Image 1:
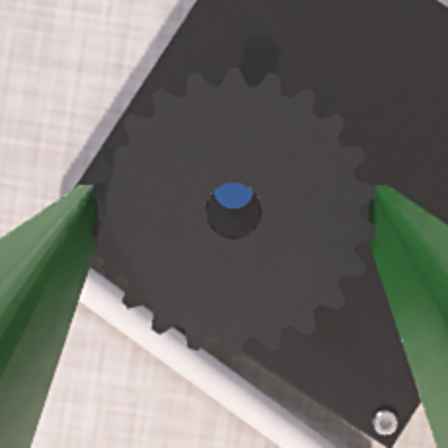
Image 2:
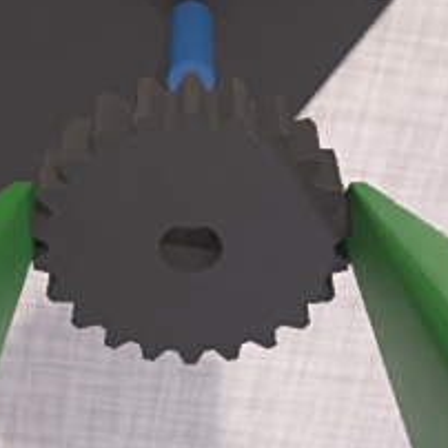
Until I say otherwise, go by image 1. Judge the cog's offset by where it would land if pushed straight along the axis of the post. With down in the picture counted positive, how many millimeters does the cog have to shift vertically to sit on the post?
-2.2 mm
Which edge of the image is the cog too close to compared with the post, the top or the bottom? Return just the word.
bottom
